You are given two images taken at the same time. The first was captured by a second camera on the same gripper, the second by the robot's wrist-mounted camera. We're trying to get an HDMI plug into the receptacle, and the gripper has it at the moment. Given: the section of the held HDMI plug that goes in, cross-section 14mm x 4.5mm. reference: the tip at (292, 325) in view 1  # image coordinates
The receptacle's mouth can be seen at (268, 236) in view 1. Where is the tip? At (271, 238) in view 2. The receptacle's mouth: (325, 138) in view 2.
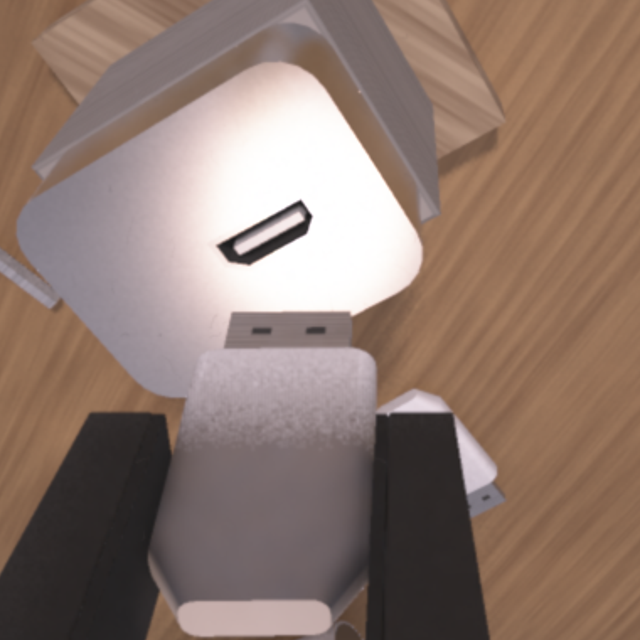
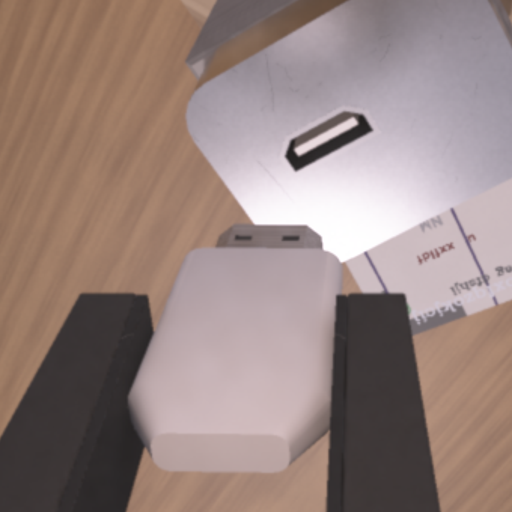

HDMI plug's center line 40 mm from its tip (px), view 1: (258, 589)
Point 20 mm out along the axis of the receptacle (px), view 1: (250, 307)
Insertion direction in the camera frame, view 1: [-0.01, -0.56, 0.83]
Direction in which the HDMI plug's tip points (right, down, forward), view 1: [-0.02, -0.60, 0.80]
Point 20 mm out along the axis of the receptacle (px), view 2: (319, 197)
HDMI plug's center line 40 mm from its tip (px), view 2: (225, 431)
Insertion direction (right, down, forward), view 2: [0.01, -0.52, 0.86]
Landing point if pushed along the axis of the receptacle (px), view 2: (287, 150)
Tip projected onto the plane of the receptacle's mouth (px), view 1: (310, 222)
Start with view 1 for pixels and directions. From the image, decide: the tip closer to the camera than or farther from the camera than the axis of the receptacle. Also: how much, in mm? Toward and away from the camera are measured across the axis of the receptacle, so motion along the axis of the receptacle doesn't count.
Closer, 3.6 mm
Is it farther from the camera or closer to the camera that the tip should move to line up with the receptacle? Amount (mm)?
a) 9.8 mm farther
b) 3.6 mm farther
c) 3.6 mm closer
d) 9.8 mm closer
b
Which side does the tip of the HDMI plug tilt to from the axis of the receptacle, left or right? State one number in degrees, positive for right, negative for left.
-1
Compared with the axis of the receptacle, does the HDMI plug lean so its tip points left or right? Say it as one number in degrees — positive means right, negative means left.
-1
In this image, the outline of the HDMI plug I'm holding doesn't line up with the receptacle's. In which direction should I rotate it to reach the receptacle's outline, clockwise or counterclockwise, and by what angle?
Counterclockwise, 30°.
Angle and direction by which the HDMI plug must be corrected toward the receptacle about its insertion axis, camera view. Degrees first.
30° counterclockwise
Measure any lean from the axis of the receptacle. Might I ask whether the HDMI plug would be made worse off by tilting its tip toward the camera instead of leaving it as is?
Yes
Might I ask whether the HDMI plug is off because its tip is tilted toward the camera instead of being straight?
Yes
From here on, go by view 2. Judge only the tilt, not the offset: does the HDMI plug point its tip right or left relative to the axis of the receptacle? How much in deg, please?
Right, 1 degree
